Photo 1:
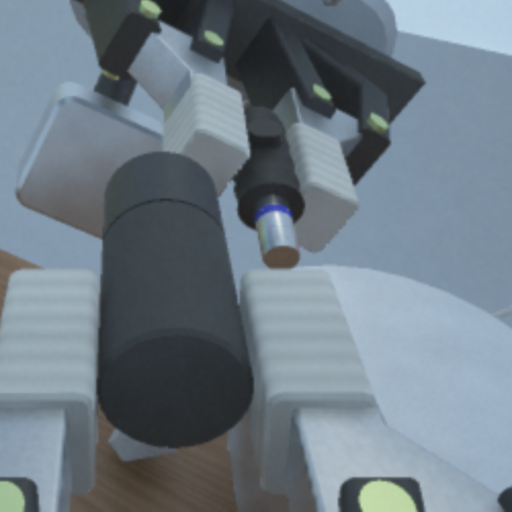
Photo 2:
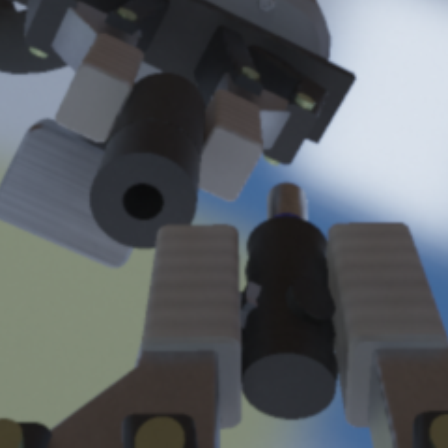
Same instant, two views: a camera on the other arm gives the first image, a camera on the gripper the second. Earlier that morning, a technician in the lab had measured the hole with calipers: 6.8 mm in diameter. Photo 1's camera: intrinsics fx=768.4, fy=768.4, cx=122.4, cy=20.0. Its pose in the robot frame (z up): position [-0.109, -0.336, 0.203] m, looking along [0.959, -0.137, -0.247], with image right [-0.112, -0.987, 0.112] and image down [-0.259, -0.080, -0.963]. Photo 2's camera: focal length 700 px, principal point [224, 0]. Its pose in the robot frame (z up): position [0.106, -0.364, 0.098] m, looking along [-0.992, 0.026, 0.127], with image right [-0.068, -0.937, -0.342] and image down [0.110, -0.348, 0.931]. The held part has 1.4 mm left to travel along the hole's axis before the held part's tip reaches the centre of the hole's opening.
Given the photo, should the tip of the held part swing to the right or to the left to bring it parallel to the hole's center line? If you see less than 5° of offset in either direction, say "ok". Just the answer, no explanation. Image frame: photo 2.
ok
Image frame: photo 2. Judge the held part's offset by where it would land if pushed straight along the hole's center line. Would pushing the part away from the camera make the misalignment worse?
No
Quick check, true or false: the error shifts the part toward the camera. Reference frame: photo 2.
True
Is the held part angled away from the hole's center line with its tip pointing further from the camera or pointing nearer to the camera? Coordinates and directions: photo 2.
nearer
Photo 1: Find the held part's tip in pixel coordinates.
[281, 258]
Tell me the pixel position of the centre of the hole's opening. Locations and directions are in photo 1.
[160, 200]
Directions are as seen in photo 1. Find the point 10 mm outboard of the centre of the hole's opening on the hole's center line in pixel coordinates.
[157, 166]
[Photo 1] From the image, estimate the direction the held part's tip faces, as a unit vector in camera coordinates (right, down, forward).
[-0.01, 0.51, -0.86]
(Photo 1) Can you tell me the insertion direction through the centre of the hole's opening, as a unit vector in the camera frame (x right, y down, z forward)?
[0.00, 0.36, -0.93]
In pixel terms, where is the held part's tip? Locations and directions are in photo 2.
[286, 197]
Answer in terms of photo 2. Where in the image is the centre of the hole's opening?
[143, 201]
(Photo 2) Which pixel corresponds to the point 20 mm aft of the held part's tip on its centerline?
[287, 295]
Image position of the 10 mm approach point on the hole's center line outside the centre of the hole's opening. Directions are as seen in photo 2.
[134, 237]
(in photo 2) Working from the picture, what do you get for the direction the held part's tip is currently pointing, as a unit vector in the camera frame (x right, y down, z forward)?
[0.08, -0.39, 0.92]
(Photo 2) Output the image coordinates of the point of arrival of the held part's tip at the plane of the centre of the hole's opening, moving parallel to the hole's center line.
[286, 192]
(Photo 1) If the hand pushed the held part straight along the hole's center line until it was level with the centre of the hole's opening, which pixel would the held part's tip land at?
[283, 264]
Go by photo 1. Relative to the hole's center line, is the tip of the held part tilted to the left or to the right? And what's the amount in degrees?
2° left
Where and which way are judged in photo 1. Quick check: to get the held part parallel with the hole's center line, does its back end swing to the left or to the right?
left
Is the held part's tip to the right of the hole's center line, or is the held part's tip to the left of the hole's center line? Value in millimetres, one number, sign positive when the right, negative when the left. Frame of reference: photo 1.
17.0
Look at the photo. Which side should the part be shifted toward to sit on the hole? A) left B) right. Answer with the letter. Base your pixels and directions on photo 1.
A
